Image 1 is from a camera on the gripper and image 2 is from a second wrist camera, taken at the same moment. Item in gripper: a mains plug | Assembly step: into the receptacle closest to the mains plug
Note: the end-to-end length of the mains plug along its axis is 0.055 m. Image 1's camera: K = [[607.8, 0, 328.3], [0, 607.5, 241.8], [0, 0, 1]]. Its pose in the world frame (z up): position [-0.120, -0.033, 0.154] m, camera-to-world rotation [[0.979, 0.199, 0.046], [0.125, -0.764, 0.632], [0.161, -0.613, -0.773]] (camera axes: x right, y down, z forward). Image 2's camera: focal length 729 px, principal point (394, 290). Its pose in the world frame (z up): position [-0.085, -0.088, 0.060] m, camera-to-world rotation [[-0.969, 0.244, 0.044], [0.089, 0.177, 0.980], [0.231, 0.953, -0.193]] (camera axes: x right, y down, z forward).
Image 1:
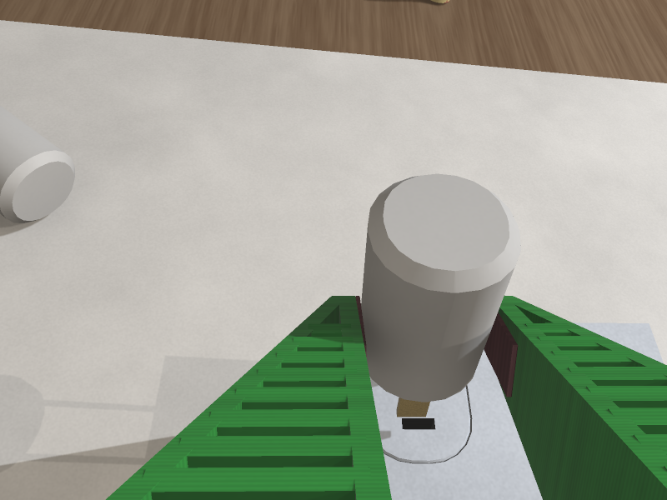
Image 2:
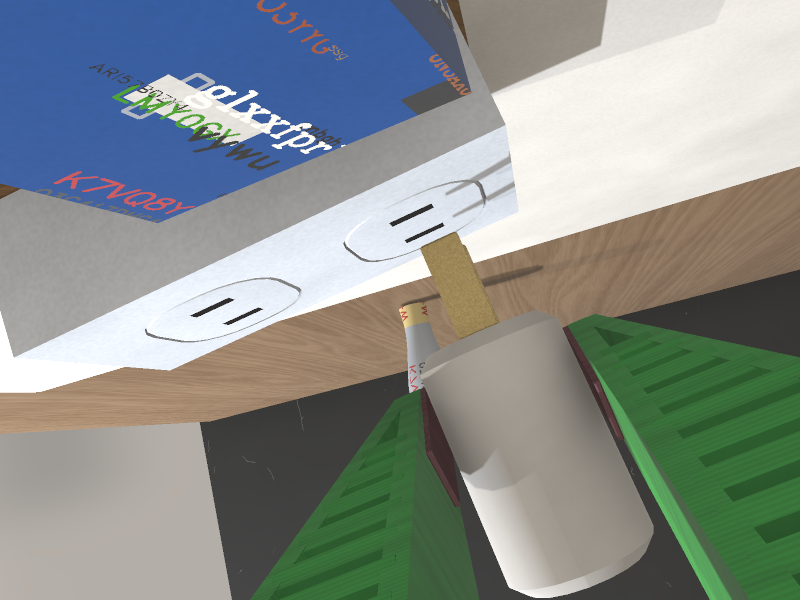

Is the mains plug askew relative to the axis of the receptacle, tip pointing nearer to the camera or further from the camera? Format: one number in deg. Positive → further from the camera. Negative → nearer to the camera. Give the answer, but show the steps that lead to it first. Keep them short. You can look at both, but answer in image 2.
Tip at (443, 245)
50 mm back along its center line: (571, 535)
If it were straight, that would be at (572, 538)
The difference has a component of 2.8 px further from the camera
At about 1.17 px/mm, that's 2.8 / 1.17 = 2.4 mm
Its back end leans asin(2.4 / 50) = 3° that way, so its tip points nearer to the camera
Answer: -3
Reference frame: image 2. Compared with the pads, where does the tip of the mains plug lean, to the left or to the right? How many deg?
0°
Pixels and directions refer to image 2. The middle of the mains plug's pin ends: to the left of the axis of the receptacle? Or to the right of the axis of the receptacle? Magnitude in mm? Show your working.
Tip at (443, 245), receptacle at (418, 224)
Gap along the axis ≈ 5.1 mm
Pushed straight in, it lands at (431, 218)
Its miss has a component of 14.4 px to the right
Scale that way ≈ 5.96 px/mm
Offset = 14.4 / 5.96 = 2.4 mm
Answer: 2.4 mm right
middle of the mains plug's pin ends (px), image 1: (408, 387)
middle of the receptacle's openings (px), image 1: (416, 397)
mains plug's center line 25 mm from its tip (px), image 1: (421, 325)
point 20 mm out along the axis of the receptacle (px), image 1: (427, 356)
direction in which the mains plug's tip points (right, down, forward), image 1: [-0.01, 0.66, 0.75]
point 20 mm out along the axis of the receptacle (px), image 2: (465, 333)
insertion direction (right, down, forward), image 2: [-0.38, -0.90, 0.22]
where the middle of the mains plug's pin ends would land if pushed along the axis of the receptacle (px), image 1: (405, 397)
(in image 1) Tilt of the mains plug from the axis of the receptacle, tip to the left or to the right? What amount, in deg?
1° right
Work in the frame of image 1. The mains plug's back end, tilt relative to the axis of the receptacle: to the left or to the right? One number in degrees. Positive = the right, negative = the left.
-1
